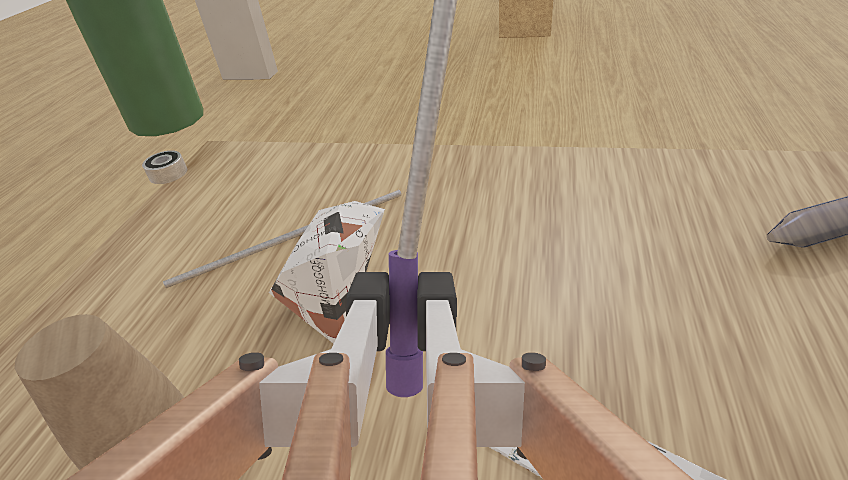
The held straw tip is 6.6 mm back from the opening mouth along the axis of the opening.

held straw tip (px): (406, 255)
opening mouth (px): (403, 253)
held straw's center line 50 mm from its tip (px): (440, 36)
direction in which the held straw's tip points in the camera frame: [-0.15, 0.92, 0.36]
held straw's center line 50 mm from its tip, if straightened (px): (405, 35)
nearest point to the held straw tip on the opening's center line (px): (403, 231)
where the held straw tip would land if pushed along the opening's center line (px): (407, 280)
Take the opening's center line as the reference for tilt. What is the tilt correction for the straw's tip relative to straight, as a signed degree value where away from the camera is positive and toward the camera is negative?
-7°
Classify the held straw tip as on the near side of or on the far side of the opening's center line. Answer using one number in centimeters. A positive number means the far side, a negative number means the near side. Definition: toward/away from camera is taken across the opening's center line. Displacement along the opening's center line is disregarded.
-2.51
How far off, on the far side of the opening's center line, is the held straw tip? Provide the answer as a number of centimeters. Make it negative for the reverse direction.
-2.51
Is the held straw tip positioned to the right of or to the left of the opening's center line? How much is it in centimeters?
right, 0.09 cm
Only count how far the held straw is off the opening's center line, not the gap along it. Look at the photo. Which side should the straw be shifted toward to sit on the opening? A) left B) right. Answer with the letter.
A
